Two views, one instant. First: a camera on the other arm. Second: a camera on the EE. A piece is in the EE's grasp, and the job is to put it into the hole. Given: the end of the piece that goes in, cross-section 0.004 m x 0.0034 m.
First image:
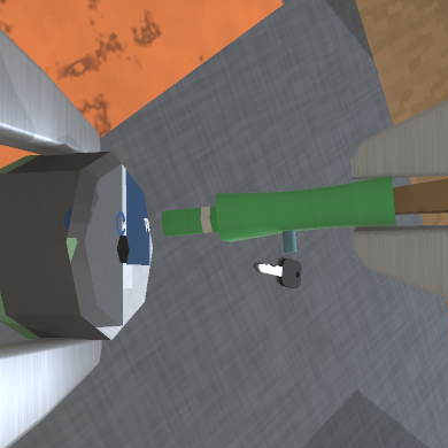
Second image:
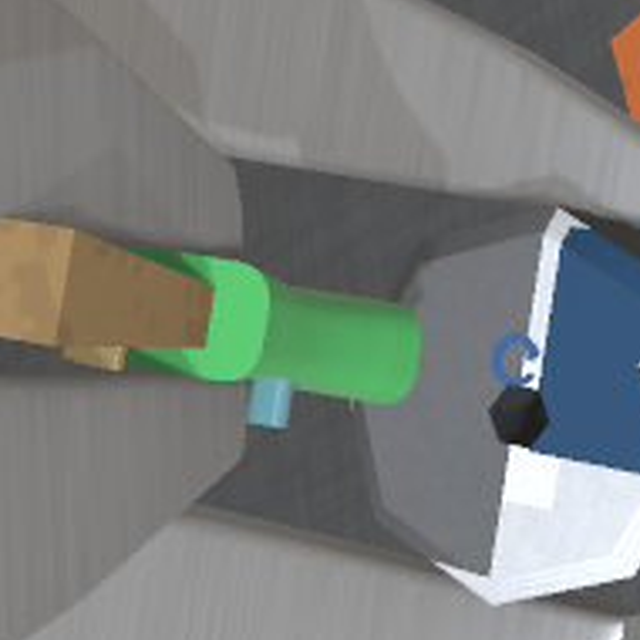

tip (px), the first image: [165, 224]
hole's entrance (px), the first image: [123, 249]
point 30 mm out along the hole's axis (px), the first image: [320, 246]
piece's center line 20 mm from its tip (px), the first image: [307, 210]
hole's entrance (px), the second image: [518, 416]
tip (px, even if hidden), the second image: [387, 354]
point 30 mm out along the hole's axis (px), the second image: [309, 424]
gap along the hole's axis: 9.0 mm
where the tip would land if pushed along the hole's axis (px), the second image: [445, 356]
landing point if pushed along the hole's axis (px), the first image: [105, 225]
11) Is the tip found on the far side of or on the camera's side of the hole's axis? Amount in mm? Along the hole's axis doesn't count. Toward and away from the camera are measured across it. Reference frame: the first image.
6.0 mm to the camera's side
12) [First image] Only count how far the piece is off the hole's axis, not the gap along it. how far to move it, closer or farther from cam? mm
farther, 6.0 mm
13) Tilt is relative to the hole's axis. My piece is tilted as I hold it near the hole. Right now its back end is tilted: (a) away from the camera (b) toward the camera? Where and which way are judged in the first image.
a
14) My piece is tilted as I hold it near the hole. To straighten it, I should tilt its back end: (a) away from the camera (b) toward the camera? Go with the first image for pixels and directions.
b
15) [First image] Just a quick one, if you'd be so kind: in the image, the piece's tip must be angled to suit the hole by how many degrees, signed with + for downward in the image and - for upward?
-4°
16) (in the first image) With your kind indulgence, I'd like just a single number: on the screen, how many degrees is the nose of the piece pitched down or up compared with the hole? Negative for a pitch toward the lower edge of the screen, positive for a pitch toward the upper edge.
-4°
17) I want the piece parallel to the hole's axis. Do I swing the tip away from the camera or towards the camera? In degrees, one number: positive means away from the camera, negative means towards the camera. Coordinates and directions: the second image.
-6
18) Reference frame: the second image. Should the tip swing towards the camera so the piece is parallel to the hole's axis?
yes
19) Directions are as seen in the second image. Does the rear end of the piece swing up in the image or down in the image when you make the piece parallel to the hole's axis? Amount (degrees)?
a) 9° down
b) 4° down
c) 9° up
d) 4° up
b
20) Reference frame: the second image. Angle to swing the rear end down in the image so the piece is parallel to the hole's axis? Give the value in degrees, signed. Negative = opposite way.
4
